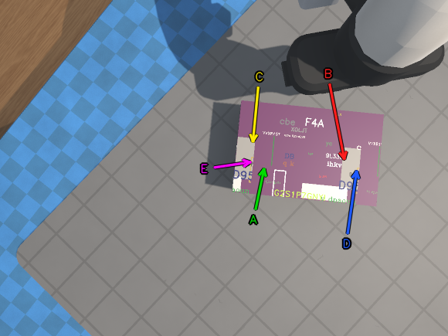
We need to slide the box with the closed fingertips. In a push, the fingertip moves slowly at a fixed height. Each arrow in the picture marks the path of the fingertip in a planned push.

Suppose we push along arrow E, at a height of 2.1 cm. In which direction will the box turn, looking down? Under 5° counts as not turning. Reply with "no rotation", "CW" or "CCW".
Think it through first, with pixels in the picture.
The push goes from [214, 167] to [249, 162].
In the picture, it goes mostly right.
The center of mass is at [302, 154].
The push's line passes through the center of mass.
Pushing right, through the center of mass, slides it with almost no turn.
Answer: no rotation
